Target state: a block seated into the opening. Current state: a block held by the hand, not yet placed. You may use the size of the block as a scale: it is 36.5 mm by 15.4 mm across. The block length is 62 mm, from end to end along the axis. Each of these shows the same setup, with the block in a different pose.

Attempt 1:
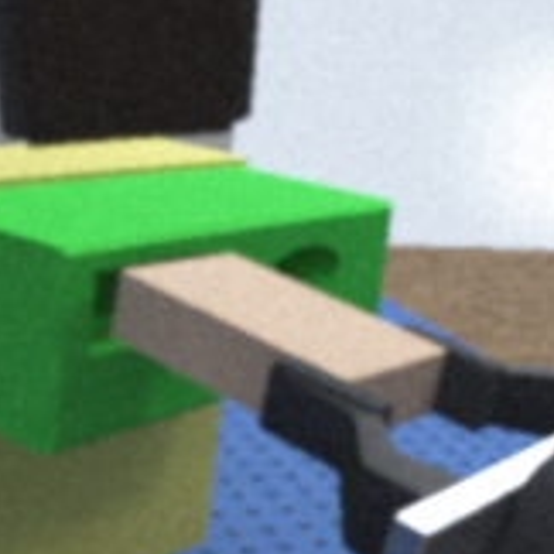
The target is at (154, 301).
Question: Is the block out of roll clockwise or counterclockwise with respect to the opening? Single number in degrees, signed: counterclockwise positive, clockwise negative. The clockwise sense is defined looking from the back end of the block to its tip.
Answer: 0.0
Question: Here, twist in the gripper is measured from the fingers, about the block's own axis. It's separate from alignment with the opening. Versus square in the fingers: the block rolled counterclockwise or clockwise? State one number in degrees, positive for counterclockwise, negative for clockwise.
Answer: 0.0
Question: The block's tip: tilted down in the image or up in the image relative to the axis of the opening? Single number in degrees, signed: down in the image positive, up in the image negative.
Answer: -6.6
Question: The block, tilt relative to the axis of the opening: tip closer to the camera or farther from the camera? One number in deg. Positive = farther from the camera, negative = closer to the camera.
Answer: +0.2
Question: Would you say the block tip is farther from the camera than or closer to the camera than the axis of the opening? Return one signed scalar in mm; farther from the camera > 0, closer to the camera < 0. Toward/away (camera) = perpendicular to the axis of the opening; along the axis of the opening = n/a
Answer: -3.5
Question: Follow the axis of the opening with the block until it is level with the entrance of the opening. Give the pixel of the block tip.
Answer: (149, 285)

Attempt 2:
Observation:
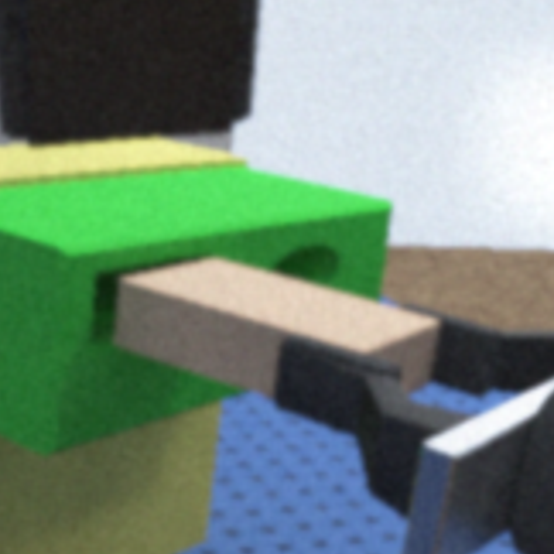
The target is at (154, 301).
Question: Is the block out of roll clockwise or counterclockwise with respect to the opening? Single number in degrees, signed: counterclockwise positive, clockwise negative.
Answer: 0.0
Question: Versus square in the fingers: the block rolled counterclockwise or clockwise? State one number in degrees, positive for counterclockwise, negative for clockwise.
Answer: 0.0
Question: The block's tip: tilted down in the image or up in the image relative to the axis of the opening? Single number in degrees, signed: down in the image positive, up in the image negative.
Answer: +0.8
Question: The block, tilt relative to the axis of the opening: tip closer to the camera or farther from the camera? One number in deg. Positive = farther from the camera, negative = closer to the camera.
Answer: -3.7
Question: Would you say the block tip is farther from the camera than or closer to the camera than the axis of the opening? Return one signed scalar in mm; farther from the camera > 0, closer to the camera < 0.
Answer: +2.2
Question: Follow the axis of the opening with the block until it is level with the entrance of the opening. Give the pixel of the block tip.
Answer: (161, 298)

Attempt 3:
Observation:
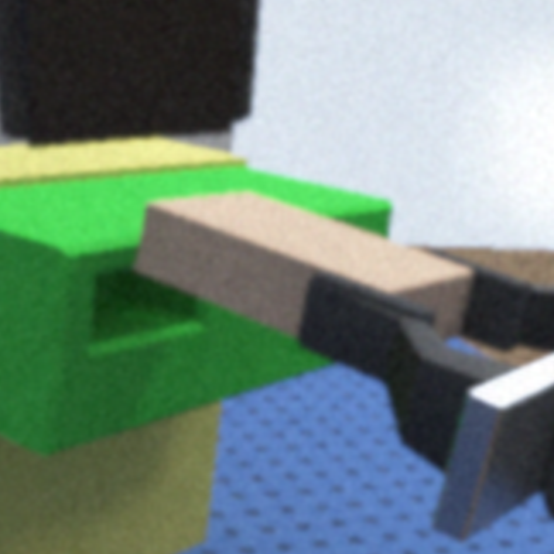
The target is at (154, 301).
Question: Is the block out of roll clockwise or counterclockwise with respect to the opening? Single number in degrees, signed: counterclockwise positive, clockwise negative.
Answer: -0.5
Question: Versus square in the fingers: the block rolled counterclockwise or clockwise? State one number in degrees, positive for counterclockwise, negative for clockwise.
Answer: 0.0
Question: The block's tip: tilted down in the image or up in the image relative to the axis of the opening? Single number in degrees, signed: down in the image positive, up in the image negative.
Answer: -4.4
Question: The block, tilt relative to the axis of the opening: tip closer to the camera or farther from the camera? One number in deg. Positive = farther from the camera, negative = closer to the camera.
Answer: -1.5
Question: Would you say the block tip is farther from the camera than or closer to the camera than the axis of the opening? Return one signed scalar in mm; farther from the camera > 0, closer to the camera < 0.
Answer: -4.1
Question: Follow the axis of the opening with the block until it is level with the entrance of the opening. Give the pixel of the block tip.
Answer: (166, 221)

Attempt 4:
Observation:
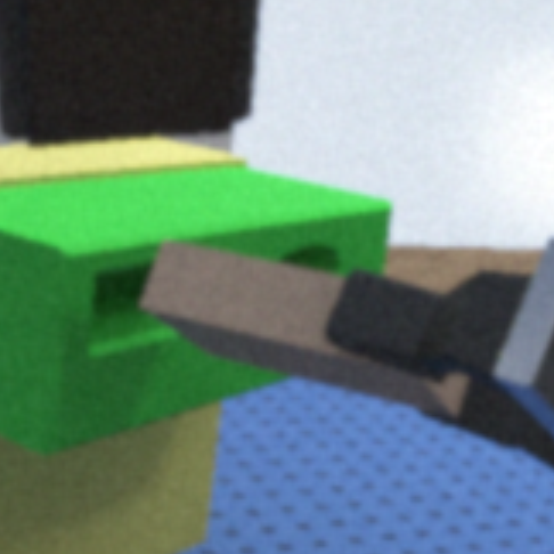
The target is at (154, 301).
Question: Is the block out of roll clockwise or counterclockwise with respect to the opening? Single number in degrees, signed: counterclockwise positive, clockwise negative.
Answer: -29.0
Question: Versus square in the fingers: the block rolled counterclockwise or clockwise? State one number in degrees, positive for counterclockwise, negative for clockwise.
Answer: +1.5
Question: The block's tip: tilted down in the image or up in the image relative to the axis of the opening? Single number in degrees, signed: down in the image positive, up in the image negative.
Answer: +3.9
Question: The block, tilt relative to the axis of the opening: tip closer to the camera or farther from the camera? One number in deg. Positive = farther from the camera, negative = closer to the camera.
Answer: -9.1
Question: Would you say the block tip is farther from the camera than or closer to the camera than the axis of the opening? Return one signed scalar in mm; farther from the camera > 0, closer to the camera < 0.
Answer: -7.7
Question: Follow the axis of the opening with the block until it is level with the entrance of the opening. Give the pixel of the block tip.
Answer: (137, 284)

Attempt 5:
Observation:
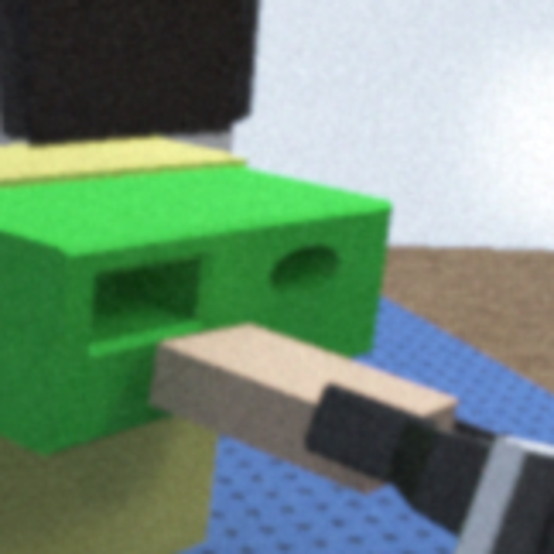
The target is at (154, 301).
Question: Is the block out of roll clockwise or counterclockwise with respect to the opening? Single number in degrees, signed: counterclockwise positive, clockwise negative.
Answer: -2.7
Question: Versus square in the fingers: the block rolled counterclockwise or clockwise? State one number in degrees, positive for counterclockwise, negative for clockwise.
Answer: +15.8
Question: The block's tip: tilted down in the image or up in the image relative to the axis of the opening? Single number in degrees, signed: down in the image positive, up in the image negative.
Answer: -1.2
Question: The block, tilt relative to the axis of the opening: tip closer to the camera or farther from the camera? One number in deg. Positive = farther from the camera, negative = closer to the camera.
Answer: -1.8
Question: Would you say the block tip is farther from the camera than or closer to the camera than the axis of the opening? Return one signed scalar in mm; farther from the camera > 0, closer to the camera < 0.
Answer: +21.3
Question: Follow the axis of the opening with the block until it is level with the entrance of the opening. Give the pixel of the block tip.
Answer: (191, 359)

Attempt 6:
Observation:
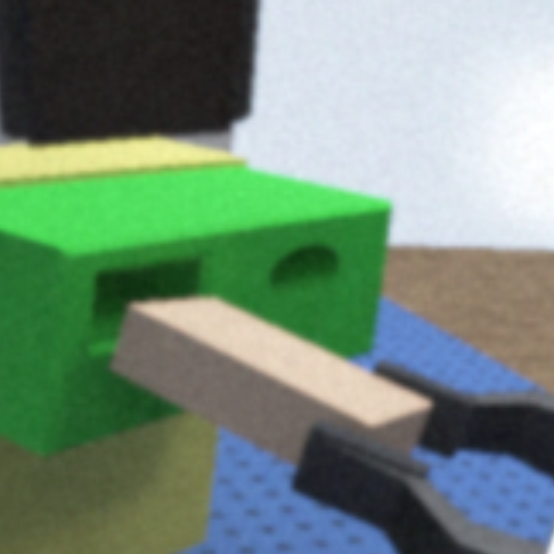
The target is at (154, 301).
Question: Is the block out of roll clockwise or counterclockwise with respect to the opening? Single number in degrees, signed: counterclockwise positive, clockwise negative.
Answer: -8.2
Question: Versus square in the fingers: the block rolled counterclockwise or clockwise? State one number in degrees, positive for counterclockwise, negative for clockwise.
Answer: -7.4
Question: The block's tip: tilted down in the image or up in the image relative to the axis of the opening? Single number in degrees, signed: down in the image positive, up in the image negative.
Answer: -6.8
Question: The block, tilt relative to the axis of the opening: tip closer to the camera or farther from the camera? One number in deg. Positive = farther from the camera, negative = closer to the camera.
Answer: -9.9
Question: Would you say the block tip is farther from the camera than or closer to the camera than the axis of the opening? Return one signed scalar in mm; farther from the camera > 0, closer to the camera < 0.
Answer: +1.8
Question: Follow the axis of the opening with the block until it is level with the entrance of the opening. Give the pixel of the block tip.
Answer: (150, 326)

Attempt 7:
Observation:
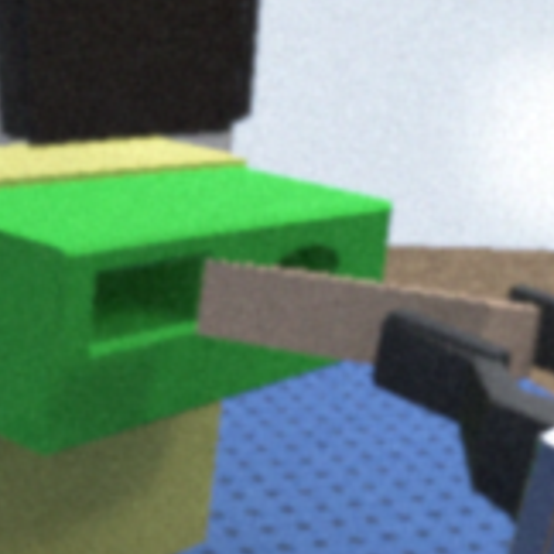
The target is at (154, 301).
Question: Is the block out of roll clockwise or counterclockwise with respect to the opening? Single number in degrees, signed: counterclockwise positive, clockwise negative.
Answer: -11.3
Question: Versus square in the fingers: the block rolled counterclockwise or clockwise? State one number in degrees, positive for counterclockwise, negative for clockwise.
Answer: -10.5
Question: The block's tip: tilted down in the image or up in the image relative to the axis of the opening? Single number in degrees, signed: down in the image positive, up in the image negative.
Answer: +7.0
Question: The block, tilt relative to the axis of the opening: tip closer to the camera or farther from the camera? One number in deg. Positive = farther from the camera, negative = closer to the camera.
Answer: -5.1
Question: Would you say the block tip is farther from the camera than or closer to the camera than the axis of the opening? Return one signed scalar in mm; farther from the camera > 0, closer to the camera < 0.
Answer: -1.8
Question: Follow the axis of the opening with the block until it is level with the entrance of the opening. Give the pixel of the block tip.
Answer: (157, 273)

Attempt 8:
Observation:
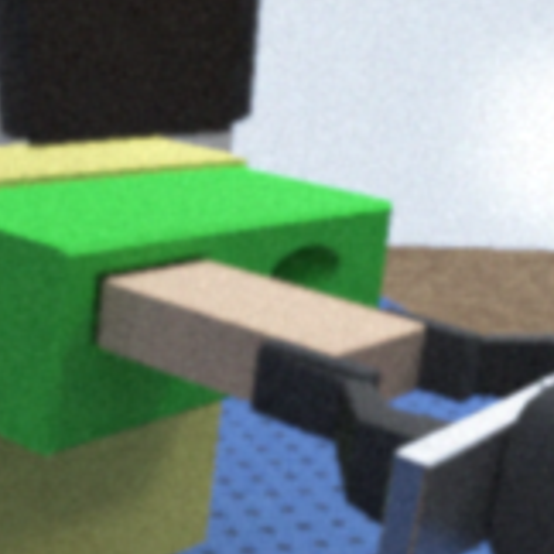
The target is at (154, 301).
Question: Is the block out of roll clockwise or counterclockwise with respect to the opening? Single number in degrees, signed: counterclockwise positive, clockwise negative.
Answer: 0.0
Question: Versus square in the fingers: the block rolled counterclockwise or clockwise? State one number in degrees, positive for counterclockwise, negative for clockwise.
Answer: 0.0
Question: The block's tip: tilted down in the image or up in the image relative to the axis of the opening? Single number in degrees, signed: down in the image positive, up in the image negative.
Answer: 0.0
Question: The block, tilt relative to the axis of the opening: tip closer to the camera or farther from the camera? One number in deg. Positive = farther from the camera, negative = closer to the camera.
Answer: 0.0
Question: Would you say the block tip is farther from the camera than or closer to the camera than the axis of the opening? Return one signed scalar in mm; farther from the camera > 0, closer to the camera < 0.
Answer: 0.0
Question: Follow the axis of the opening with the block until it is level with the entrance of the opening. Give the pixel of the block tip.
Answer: (154, 301)
